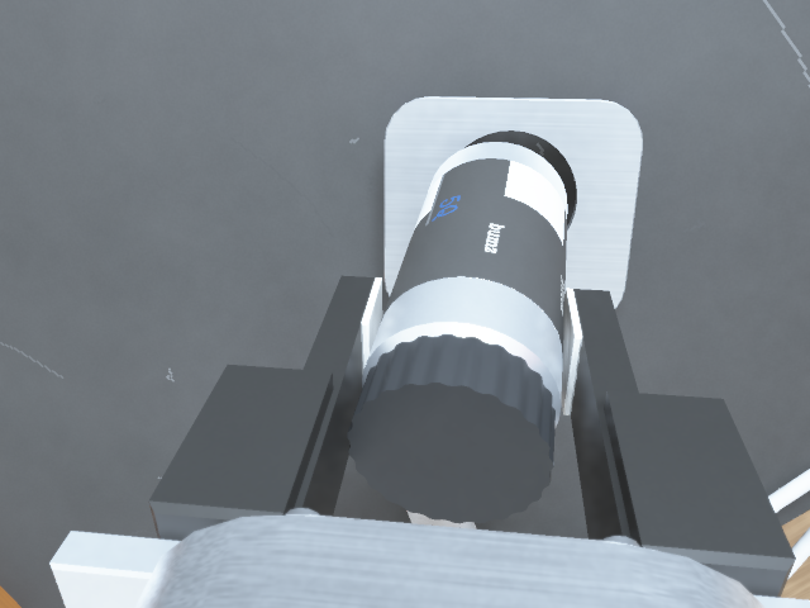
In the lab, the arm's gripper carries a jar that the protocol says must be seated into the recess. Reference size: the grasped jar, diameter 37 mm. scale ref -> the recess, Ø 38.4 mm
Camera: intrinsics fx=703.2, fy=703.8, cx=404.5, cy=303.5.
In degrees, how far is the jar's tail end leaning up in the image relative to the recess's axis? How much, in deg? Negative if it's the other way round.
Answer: -18

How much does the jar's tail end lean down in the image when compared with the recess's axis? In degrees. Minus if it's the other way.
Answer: 18

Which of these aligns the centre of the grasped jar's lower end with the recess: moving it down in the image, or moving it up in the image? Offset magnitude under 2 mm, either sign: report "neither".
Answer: neither

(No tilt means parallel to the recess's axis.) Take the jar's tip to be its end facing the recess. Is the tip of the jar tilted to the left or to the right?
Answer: The tip is tilted to the right.

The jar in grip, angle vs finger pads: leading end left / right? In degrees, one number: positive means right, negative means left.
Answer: 5
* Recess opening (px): (507, 200)
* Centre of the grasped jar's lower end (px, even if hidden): (496, 203)
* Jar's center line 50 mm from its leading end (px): (474, 317)
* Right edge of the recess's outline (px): (576, 201)
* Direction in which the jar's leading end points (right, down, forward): [0.20, -0.60, 0.78]
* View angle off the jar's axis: 29 degrees
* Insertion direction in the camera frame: [0.09, -0.33, 0.94]
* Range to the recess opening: 20.3 cm

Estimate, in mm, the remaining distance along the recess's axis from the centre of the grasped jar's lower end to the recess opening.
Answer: Hard to tell when looking along the axis: about 0 to 16 mm. A side view would help.
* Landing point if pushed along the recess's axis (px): (495, 196)
